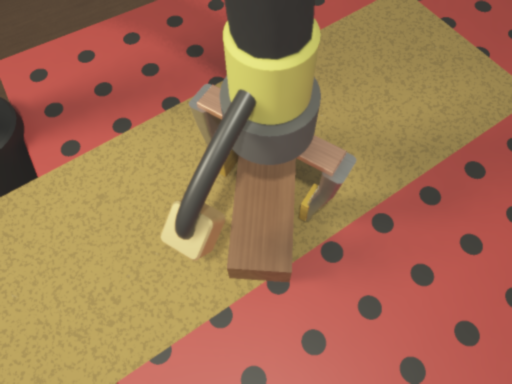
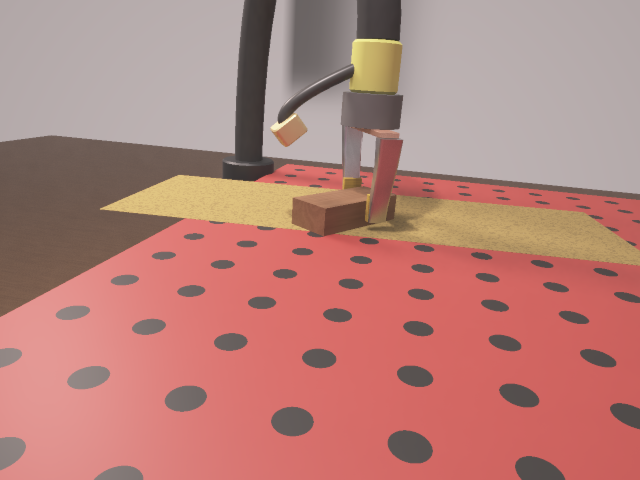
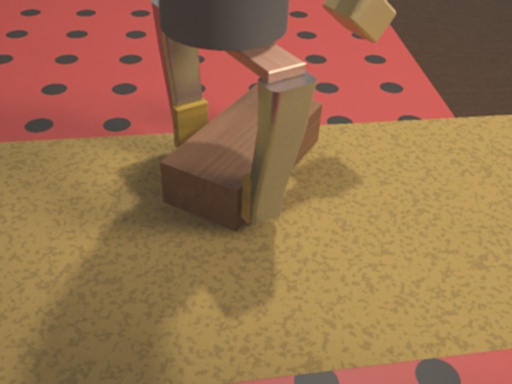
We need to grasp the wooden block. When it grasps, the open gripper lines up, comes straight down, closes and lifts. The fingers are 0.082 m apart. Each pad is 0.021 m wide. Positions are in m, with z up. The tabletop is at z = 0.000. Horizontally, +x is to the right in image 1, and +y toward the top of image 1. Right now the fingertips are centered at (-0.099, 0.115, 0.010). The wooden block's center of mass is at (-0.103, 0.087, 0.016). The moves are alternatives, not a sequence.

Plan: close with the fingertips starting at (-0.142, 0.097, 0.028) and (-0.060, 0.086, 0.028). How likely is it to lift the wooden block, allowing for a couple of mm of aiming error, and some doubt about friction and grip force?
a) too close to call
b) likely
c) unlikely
b

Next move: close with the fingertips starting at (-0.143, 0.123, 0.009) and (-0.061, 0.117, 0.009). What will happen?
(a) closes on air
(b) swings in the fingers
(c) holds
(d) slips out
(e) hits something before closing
c

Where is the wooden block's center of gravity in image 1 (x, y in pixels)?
(263, 211)

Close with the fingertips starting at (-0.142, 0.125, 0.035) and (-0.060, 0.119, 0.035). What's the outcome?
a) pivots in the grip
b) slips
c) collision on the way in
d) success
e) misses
e

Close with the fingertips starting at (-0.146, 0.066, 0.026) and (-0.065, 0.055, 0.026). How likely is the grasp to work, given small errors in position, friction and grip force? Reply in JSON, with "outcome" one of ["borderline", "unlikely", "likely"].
{"outcome": "likely"}

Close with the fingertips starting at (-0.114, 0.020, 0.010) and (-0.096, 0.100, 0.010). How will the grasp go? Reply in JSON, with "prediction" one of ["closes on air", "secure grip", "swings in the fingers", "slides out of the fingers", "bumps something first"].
{"prediction": "bumps something first"}

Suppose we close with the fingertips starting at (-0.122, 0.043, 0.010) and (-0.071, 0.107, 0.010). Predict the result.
A finger hits the wooden block on the way in.
